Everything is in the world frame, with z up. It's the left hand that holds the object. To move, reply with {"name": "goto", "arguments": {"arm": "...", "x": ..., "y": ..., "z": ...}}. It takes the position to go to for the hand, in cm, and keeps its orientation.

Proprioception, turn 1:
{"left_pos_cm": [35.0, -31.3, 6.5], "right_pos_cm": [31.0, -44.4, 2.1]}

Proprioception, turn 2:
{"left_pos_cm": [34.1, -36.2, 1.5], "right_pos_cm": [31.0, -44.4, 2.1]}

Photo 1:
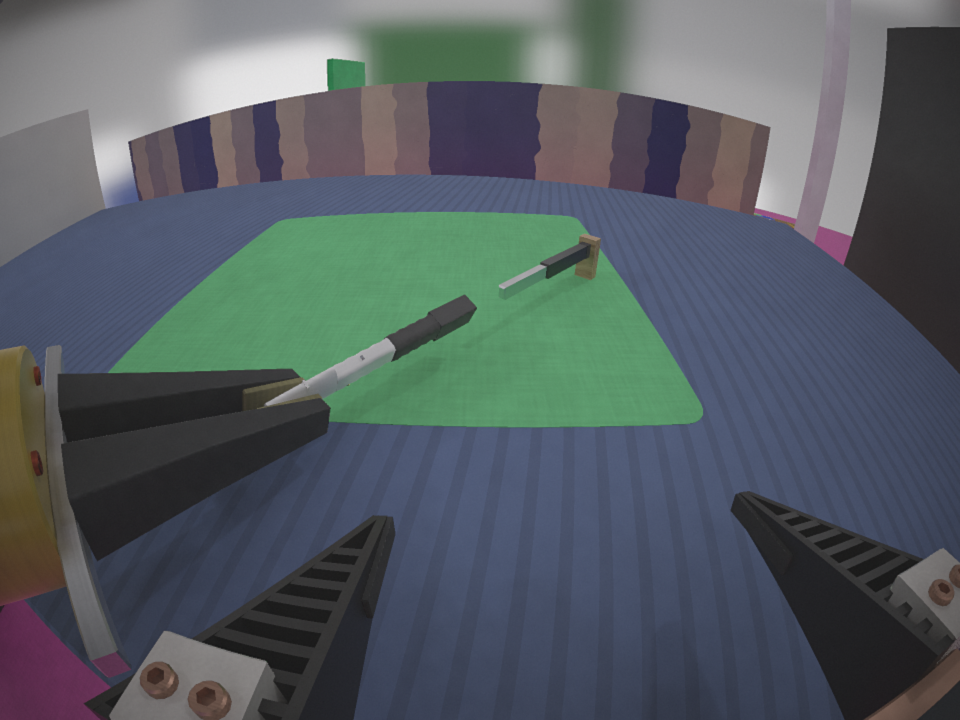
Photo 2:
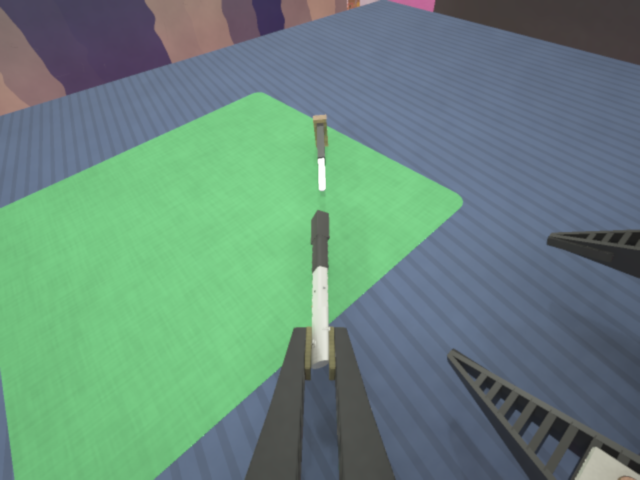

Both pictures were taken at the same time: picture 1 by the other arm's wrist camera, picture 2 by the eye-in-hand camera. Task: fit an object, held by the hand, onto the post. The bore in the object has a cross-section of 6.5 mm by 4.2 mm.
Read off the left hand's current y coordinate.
-36.2
